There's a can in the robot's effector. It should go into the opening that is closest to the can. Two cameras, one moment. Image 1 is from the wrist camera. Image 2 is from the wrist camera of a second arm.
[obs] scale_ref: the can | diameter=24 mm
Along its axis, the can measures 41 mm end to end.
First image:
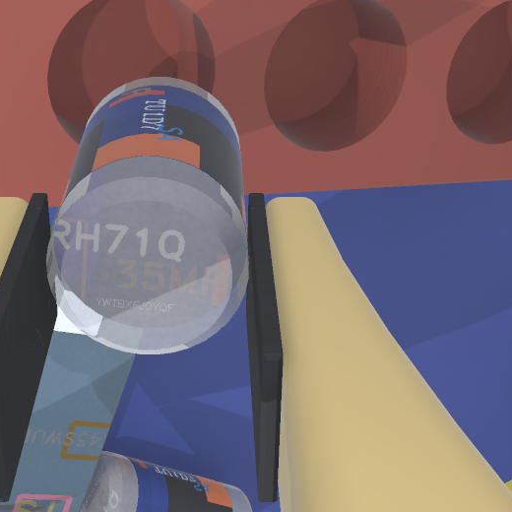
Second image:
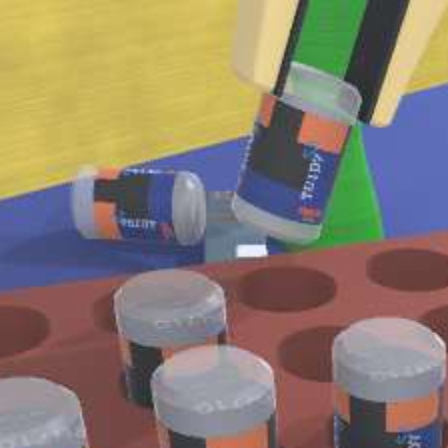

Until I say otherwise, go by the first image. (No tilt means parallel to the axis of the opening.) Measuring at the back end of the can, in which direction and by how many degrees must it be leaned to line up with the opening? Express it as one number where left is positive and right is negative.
-22°
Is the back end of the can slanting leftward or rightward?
It slants leftward.
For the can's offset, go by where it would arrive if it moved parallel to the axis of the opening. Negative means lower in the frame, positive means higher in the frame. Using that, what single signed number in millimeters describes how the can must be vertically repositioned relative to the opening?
+7.3 mm
